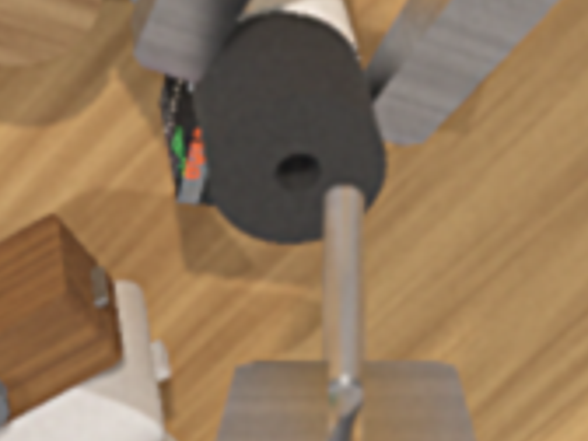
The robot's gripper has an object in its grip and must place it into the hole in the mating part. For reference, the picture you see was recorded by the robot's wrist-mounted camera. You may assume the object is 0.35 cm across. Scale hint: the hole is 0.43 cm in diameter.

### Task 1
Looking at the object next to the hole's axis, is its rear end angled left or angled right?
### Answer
left
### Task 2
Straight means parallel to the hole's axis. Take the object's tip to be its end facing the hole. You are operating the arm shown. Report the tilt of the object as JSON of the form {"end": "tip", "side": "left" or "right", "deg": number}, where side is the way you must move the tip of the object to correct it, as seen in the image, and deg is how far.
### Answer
{"end": "tip", "side": "left", "deg": 9}
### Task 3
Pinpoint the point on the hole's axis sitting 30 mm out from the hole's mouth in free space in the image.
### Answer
[349, 393]
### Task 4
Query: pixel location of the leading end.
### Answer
[343, 199]
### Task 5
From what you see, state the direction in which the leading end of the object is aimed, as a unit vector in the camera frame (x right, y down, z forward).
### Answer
[0.00, -0.74, 0.68]
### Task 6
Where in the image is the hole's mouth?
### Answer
[298, 172]
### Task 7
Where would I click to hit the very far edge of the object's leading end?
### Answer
[347, 215]
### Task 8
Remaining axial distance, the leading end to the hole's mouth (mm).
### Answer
9.9 mm
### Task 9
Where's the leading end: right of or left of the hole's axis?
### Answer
right
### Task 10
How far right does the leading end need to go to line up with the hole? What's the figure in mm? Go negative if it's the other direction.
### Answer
-3.3
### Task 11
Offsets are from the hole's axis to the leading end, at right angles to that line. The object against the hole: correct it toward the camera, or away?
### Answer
away
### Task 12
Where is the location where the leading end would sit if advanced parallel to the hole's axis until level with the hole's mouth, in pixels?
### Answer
[326, 133]
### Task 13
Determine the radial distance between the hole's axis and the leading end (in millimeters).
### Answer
4.8 mm
